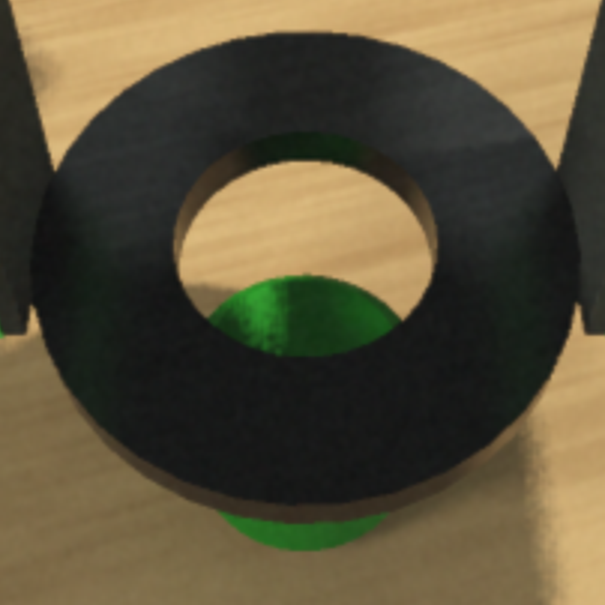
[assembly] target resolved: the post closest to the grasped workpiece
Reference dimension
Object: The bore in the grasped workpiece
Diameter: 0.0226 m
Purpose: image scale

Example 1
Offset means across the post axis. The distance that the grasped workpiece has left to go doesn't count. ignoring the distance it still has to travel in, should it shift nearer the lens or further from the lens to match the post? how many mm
nearer the lens, 6.1 mm

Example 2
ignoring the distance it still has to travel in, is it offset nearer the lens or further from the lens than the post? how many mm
further from the lens, 6.1 mm

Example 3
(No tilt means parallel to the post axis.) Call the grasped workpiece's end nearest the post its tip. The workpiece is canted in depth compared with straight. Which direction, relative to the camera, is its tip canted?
Away from the camera

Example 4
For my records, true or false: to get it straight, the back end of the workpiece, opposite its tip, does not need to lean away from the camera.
False
